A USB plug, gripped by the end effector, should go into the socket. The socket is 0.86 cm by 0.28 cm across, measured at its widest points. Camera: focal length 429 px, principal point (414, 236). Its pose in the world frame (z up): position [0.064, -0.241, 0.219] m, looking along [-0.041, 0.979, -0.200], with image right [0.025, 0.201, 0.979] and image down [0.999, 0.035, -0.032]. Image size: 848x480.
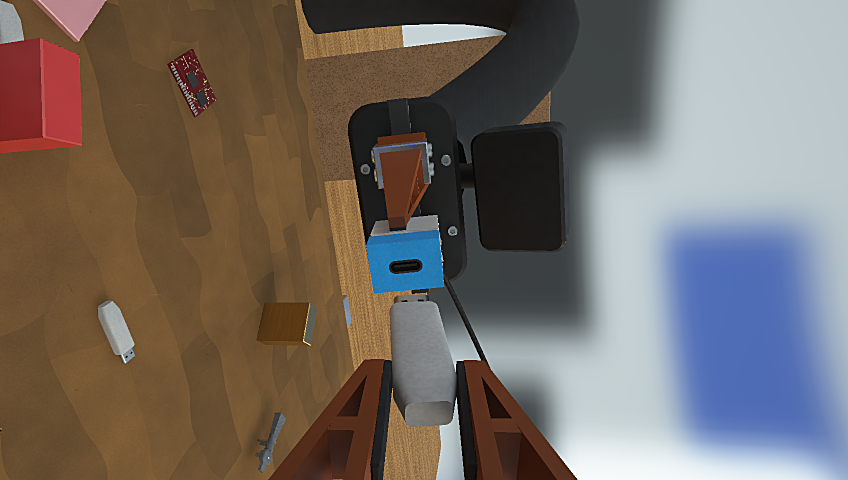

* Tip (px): (411, 299)
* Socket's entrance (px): (405, 266)
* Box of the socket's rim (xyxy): [391, 261, 420, 271]
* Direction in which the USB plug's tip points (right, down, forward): [-0.08, -0.31, 0.95]
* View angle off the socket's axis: 23°
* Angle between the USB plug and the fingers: 7°
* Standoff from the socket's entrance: 2.63 cm
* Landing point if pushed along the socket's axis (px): (414, 258)

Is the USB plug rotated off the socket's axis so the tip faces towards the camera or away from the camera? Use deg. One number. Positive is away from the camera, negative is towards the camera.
1

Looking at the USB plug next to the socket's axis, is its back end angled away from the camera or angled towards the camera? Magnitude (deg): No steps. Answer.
Towards, 1°

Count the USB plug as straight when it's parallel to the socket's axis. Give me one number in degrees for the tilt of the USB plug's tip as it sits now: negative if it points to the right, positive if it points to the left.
+6°

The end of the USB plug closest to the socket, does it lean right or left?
It leans left.

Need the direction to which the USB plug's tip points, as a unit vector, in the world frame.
[-0.35, 0.90, -0.25]

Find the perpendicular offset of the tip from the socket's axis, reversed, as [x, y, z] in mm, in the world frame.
[2.4, 0.4, -2.9]

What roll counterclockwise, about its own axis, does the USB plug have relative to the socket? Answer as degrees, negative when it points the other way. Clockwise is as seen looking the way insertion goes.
-6

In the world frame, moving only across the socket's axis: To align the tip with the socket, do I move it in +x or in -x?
+x

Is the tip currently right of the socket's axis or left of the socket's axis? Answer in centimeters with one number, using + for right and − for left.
0.24

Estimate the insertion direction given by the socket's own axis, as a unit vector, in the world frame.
[-0.35, 0.92, -0.15]

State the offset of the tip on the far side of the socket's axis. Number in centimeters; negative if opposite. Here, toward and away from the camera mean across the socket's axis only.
-0.29

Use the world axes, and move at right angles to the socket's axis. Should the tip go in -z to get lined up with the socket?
Yes
